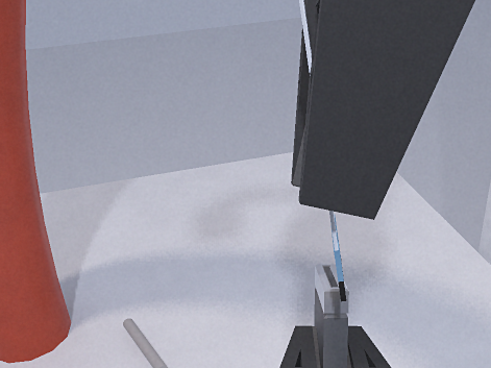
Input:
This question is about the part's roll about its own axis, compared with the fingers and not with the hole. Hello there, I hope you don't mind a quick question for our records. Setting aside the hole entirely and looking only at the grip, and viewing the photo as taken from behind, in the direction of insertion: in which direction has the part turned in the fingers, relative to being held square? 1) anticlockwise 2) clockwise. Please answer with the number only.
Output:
2

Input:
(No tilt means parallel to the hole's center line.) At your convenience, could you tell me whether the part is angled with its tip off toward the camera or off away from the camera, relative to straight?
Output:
Away

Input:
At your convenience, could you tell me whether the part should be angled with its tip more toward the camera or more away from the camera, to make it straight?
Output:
Toward

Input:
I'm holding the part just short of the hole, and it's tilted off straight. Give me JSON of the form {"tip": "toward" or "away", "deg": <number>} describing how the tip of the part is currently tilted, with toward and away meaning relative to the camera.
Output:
{"tip": "away", "deg": 13}

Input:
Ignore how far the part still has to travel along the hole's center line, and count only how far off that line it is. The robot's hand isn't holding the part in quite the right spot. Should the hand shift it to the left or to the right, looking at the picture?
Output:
It should shift it to the left.

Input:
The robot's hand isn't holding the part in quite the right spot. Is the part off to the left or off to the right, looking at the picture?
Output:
It's off to the right.

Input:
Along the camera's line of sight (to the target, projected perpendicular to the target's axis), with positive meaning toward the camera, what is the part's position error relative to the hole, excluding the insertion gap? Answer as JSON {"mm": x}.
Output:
{"mm": 15.8}

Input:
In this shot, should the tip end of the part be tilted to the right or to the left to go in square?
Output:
It should be tilted to the left.

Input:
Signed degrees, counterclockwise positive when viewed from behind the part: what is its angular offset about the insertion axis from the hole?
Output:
-5

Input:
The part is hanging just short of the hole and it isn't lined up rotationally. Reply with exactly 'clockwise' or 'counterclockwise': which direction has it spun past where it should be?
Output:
clockwise
